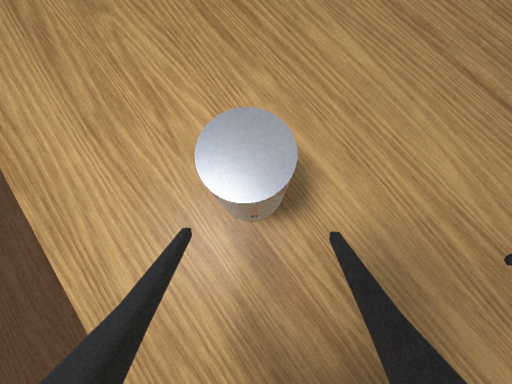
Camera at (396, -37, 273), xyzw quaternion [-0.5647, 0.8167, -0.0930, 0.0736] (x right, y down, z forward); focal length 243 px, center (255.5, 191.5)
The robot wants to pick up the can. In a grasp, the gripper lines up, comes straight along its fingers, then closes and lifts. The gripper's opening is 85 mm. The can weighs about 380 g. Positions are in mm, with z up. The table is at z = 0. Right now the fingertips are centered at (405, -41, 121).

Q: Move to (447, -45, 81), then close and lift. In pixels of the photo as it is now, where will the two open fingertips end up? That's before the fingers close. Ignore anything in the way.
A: (194, 186) and (297, 188)

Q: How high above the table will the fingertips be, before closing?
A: 81 mm

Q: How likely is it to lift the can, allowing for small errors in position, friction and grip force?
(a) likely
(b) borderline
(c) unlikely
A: b

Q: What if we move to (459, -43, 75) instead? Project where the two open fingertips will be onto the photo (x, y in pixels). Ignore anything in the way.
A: (190, 175) and (289, 177)

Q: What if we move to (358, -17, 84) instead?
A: (193, 310) and (312, 314)

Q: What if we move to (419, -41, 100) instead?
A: (194, 217) and (313, 220)

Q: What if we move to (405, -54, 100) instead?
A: (217, 228) and (338, 231)

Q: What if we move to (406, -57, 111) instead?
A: (217, 224) and (346, 227)

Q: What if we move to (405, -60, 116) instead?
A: (222, 222) and (354, 225)

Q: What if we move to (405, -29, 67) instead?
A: (195, 242) and (297, 245)

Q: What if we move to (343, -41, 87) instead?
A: (230, 320) and (353, 324)
